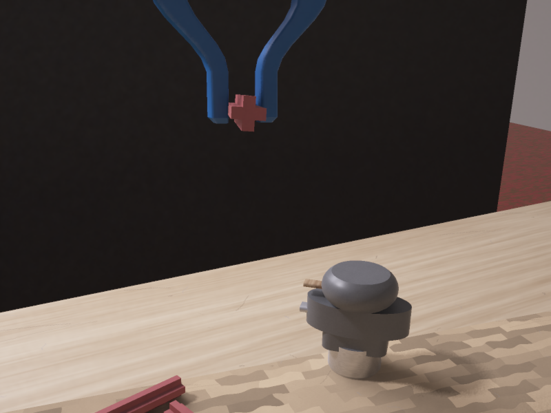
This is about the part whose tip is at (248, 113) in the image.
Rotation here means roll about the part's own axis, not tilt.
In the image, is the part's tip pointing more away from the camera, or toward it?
Toward

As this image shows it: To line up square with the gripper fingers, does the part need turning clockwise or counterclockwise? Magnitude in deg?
Counterclockwise, 4.2°

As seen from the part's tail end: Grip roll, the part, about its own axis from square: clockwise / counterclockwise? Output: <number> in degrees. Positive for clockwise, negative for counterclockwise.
-4.2

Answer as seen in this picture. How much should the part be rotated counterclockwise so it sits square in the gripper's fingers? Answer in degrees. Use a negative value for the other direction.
4.2
